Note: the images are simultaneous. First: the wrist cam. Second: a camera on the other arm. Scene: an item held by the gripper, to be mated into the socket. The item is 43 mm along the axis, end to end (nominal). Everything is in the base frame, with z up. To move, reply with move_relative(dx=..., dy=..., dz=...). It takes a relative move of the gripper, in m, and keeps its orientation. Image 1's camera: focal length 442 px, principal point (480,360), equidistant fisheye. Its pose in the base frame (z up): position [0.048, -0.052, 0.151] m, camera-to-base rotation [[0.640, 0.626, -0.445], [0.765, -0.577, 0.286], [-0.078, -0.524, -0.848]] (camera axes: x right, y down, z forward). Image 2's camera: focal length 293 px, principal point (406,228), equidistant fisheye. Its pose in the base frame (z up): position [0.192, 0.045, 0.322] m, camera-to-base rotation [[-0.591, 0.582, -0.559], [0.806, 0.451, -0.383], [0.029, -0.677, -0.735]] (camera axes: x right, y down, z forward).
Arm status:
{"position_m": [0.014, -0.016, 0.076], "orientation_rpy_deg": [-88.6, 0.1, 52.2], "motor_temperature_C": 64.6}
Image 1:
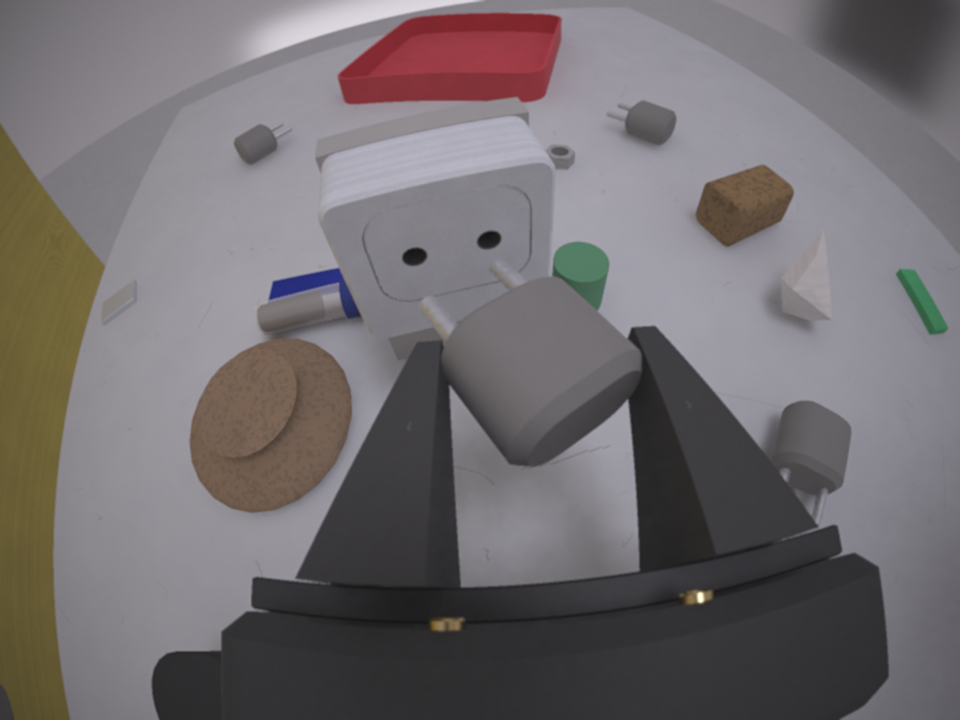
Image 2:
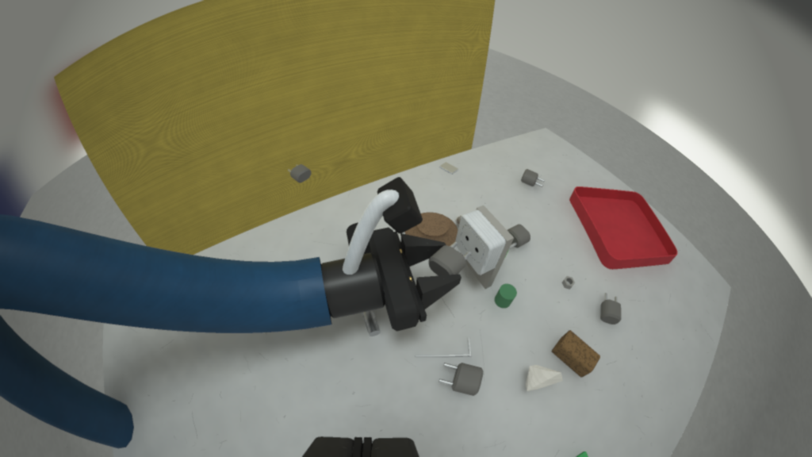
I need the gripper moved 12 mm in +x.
move_relative(dx=0.012, dy=0.000, dz=0.000)
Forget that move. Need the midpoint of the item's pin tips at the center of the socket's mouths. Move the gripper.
move_relative(dx=-0.011, dy=0.006, dz=0.000)
